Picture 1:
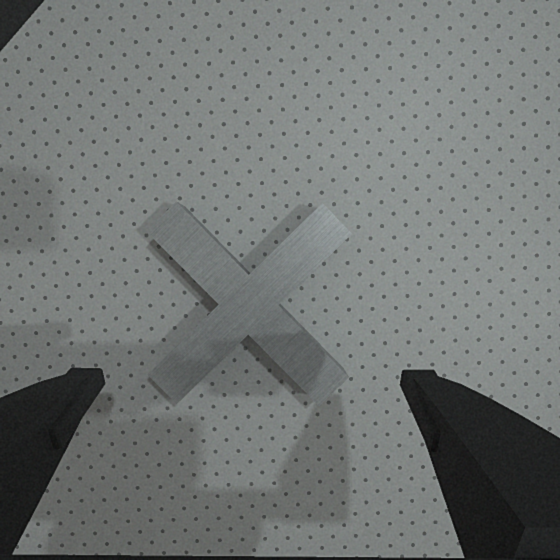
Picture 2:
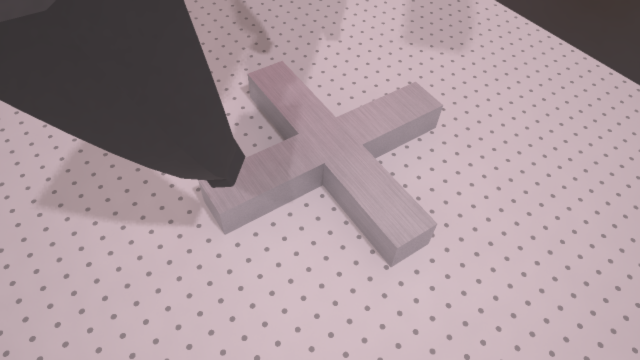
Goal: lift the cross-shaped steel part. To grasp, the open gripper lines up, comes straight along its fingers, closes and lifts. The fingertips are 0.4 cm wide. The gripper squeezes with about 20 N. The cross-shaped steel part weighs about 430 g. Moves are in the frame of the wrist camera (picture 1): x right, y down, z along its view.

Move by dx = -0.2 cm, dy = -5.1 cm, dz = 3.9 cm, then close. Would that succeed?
No.

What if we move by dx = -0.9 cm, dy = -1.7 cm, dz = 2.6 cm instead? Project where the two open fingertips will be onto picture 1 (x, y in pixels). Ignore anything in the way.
[113, 316] and [358, 317]

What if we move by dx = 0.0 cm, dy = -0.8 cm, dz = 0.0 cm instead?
[104, 350] and [400, 351]

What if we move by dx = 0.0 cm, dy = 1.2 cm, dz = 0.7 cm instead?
[113, 406] and [393, 407]

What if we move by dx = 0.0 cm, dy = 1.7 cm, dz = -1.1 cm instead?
[85, 442] and [410, 443]
